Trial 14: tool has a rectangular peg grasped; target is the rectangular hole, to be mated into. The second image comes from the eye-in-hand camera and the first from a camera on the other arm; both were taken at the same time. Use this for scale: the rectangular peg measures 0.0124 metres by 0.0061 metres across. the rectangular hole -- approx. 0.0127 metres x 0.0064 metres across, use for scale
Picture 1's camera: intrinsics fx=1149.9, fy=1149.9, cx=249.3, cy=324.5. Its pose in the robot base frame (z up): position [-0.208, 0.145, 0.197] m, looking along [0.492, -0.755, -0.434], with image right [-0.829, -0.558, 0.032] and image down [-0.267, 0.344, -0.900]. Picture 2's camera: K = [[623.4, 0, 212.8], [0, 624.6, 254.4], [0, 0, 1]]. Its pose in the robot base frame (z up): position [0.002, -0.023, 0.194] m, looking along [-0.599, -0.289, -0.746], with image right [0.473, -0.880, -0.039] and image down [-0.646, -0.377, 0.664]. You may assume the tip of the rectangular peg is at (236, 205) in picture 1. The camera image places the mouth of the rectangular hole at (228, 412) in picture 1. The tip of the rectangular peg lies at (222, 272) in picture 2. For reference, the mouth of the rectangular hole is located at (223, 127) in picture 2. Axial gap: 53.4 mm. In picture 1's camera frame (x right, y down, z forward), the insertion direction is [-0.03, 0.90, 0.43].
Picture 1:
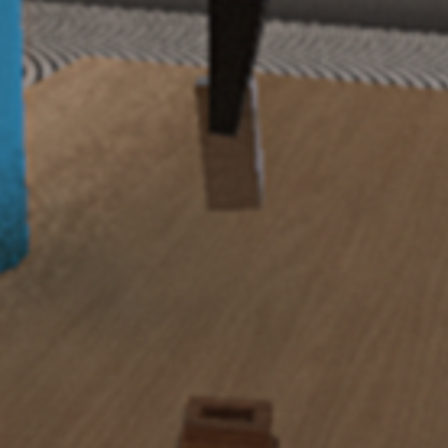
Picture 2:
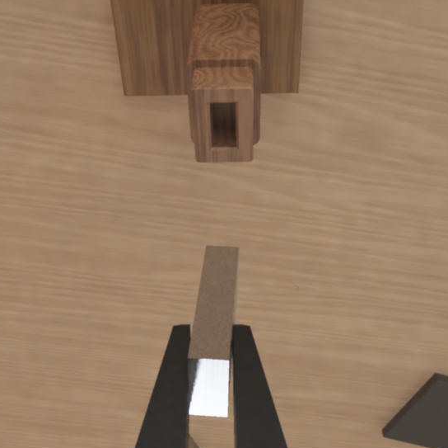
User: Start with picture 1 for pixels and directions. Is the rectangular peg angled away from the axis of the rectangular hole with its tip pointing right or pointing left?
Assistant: right

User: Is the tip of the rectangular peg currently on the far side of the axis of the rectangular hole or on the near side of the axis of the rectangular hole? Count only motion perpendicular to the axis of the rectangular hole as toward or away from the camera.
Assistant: far side

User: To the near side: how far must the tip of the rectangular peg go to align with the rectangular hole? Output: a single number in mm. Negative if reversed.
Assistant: 1.2

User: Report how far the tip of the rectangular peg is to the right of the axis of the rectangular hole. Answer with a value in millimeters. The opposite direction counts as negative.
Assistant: 0.5

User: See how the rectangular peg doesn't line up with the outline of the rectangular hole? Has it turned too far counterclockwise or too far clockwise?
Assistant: clockwise
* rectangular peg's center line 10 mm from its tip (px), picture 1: (232, 163)
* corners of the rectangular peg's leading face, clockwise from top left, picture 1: (210, 201), (264, 199), (261, 209), (207, 211)
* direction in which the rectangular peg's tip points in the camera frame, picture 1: [0.08, 0.88, 0.46]
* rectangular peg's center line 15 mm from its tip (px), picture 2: (215, 325)
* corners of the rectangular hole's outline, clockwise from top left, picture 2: (209, 104), (235, 104), (236, 148), (211, 148)
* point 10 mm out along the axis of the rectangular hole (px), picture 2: (222, 148)
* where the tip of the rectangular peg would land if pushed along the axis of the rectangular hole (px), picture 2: (228, 128)
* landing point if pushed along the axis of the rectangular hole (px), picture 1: (230, 409)

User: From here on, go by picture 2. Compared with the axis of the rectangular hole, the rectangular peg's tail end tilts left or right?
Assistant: left

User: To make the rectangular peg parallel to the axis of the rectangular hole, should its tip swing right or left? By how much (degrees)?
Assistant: 3° left
